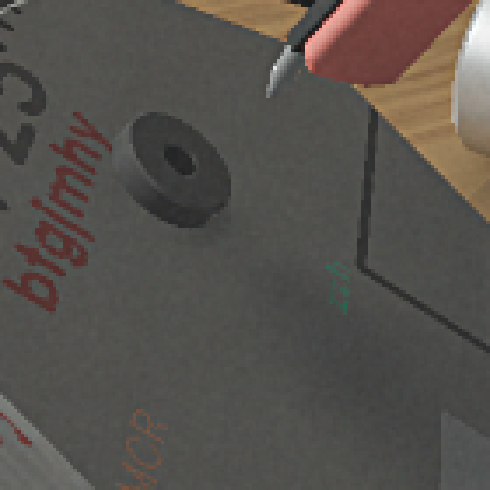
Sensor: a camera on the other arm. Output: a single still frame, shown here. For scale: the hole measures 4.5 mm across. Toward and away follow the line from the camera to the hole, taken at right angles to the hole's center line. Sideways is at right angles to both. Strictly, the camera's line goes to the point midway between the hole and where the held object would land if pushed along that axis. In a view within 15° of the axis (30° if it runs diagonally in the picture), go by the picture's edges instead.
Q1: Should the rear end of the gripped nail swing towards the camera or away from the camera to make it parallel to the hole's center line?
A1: away
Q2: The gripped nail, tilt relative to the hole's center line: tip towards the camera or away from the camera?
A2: away
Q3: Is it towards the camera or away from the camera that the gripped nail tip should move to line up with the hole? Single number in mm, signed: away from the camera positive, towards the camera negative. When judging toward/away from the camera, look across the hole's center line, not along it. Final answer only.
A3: 0.7
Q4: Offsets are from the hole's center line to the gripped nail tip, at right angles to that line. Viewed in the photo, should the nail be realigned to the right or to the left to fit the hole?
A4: Left
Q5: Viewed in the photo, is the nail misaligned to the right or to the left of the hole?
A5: Right
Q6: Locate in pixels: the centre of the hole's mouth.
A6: (181, 159)
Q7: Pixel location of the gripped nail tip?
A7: (268, 97)
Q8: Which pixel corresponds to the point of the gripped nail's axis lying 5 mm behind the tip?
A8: (285, 72)
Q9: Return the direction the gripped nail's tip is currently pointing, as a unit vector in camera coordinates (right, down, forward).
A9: [-0.38, 0.55, 0.74]
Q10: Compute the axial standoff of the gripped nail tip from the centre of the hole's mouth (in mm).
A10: 14.3 mm
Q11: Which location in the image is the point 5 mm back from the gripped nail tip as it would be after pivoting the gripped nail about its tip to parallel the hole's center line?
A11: (294, 69)
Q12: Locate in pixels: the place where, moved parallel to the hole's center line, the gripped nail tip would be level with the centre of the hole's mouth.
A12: (195, 176)
